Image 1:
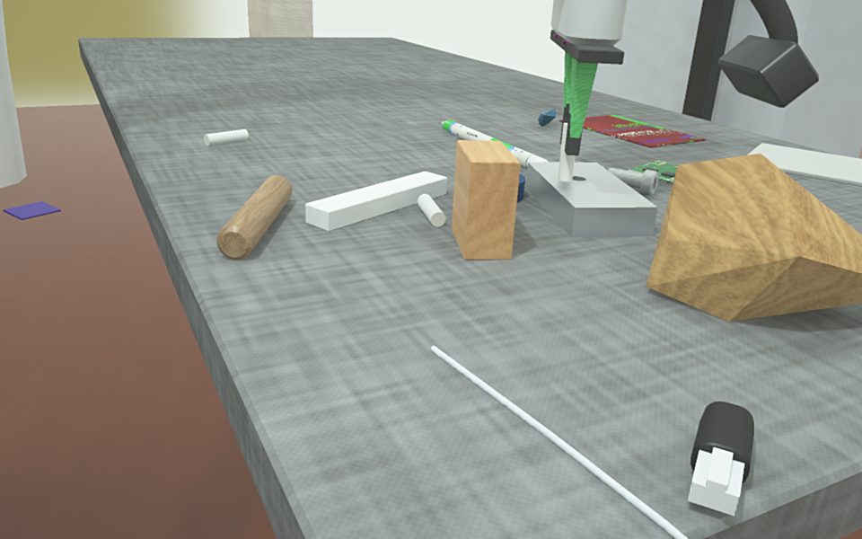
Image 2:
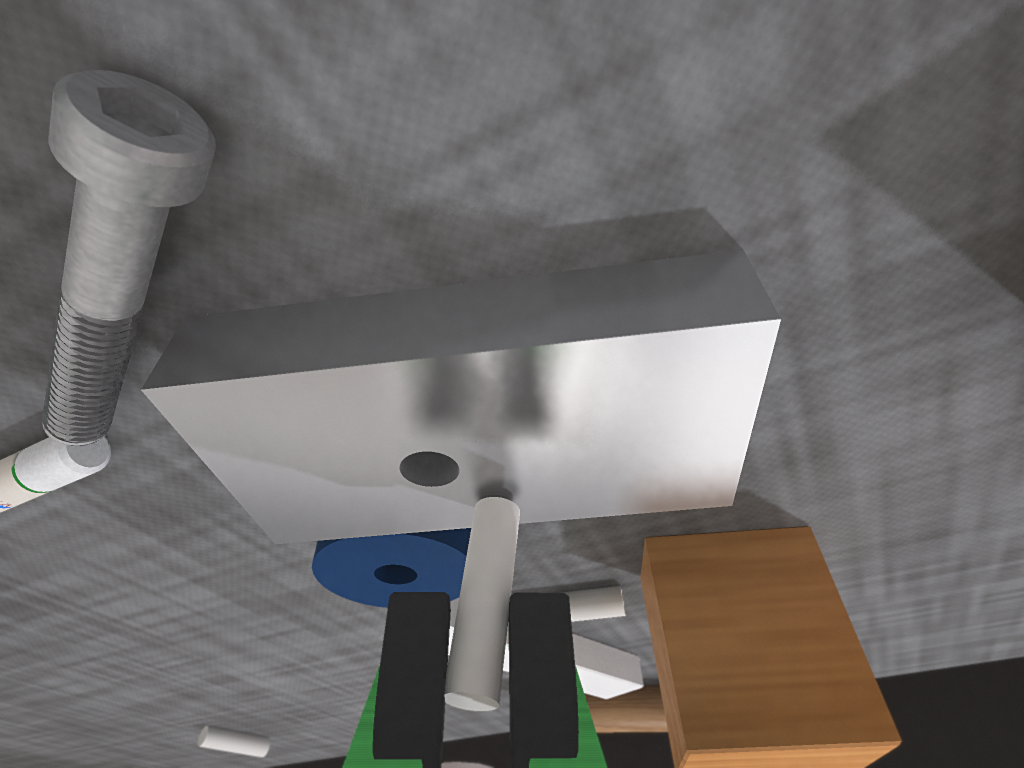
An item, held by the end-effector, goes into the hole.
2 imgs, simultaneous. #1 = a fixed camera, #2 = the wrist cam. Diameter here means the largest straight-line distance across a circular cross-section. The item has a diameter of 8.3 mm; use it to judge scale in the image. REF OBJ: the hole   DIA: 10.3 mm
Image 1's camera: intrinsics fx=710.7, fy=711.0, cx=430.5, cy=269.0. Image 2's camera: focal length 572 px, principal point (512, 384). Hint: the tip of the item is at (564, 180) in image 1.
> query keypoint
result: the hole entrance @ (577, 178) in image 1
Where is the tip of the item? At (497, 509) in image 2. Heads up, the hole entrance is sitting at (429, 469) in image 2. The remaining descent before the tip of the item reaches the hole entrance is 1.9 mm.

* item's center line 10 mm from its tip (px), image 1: (566, 162)
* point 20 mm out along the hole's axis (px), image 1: (582, 145)
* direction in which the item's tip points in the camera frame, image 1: [-0.05, 0.96, 0.28]
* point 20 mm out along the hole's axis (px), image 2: (418, 581)
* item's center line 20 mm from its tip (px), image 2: (482, 618)
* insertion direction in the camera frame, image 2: [-0.02, -0.72, 0.70]
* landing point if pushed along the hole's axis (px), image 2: (497, 500)
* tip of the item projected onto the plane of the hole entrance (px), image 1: (564, 183)

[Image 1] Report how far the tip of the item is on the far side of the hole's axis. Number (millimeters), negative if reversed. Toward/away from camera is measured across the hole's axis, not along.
-13

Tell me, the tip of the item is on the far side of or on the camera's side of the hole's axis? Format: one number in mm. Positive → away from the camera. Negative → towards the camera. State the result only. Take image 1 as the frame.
-13

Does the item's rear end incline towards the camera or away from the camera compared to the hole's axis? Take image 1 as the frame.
away

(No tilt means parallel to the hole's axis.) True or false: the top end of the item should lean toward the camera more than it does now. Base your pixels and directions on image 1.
True

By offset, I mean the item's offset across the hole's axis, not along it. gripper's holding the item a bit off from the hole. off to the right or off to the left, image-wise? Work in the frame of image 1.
to the left

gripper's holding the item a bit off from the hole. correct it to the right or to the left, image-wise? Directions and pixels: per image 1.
to the right

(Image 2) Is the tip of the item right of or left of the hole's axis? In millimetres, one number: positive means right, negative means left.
12

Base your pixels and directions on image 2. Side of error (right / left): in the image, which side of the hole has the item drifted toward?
Right
